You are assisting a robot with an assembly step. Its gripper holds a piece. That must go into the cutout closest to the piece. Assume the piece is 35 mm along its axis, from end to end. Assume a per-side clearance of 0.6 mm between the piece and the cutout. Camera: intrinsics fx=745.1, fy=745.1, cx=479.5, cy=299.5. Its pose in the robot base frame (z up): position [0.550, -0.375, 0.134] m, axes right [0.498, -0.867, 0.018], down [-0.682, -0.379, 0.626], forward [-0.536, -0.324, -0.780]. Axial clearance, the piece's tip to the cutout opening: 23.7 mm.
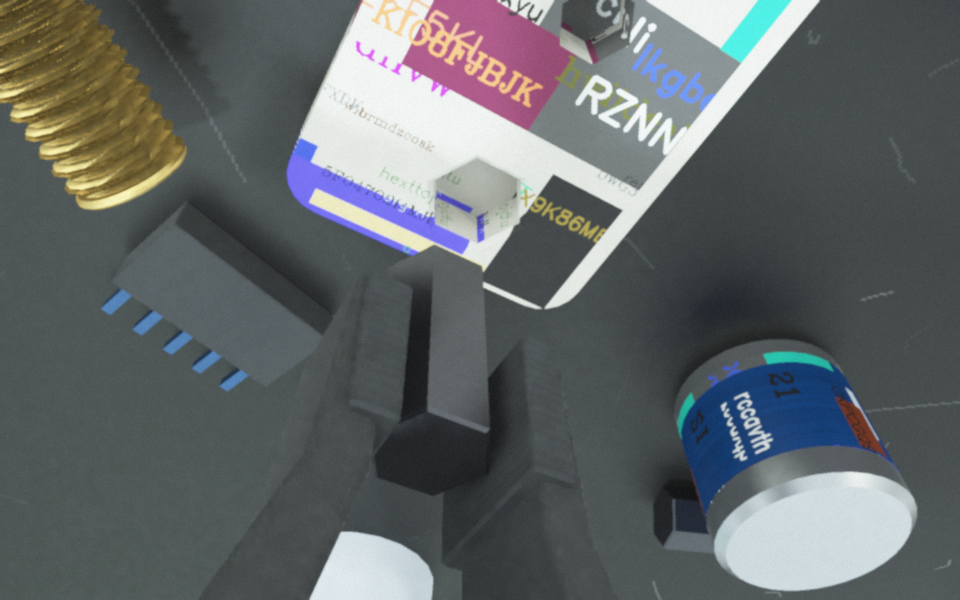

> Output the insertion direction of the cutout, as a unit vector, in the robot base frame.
[0.00, 0.00, -1.00]
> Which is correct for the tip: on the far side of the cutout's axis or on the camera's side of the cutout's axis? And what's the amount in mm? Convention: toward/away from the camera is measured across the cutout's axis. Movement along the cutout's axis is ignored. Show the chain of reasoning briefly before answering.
Tip at (436, 286), cutout at (477, 205)
Gap along the axis ≈ 23.7 mm
Pushed straight in, it lands at (440, 209)
Its miss has a component of 4.8 px away from the camera
Scale that way ≈ 4.56 px/mm
Offset = 4.8 / 4.56 = 1.1 mm
=> Far side, 1.1 mm
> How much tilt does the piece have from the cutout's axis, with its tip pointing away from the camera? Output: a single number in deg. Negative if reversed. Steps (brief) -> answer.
If it were straight, the piece would be seen about 38° from end-on
It's seen about 37° from end-on
Its tail end leans 38 - 37 = 1° towards the camera, so its tip points away from the camera
=> +1
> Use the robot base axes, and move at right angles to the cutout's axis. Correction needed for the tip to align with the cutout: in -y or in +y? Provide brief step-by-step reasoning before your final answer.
Move right ≈ 7.0 mm, along [0.48, -0.88, 0.00]
Move away from the camera ≈ -1.1 mm, along [-0.88, -0.48, 0.00]
y: 7.0 × -0.88 + -1.1 × -0.48 = -5.6 mm
=> -y
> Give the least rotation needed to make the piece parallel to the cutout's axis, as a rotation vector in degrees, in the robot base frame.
[0, -1, 0]
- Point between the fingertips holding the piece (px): (430, 364)
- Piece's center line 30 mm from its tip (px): (431, 423)
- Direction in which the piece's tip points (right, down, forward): [-0.02, -0.62, 0.79]
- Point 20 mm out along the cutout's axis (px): (479, 268)
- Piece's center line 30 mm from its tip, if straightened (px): (430, 425)
